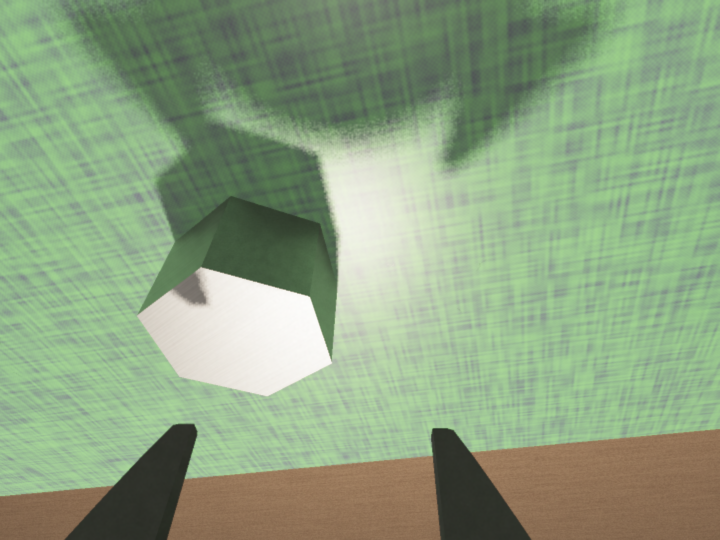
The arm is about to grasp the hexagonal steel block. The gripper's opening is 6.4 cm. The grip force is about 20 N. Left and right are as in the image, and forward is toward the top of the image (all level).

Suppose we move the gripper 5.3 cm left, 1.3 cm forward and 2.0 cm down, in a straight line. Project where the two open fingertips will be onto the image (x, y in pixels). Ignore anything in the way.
[20, 336] and [242, 339]

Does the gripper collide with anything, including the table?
No.
